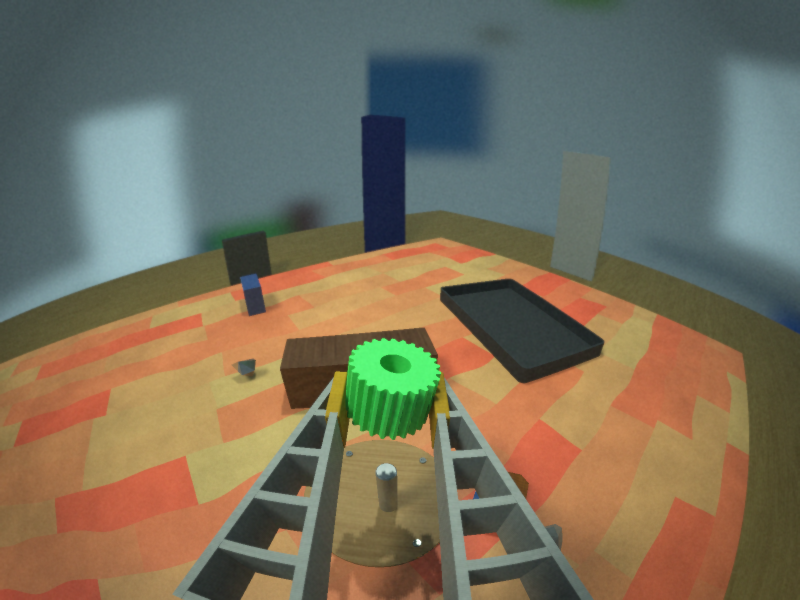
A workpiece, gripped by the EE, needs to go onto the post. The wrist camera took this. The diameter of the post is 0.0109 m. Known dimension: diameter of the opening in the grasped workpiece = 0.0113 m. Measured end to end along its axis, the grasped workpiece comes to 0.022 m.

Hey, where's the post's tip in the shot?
[386, 471]
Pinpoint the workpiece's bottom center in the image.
[386, 408]
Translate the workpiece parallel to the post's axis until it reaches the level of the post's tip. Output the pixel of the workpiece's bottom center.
[389, 473]
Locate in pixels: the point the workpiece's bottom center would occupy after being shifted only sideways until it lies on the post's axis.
[382, 405]
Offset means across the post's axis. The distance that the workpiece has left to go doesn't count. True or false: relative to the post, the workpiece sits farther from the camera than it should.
False
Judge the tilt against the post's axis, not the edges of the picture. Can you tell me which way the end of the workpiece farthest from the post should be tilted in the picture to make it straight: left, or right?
Left
